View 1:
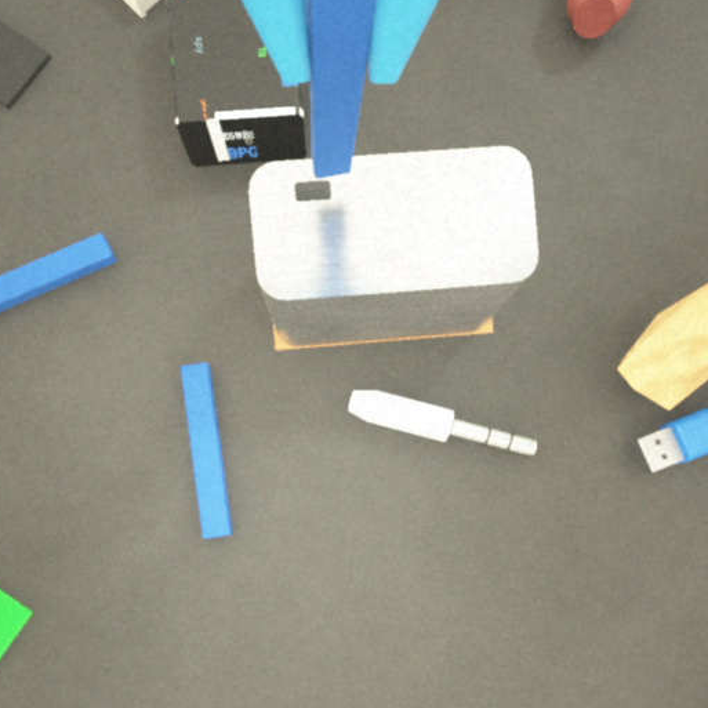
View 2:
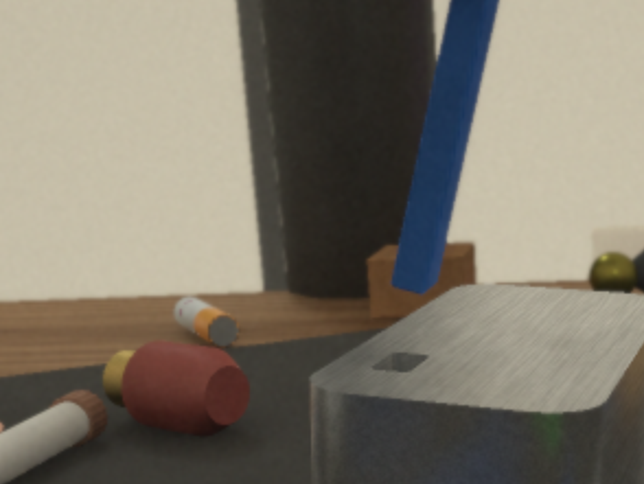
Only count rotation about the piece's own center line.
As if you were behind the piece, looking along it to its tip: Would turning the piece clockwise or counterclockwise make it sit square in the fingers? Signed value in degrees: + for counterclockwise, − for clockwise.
-10
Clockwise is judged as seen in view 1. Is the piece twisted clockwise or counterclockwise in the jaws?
counterclockwise
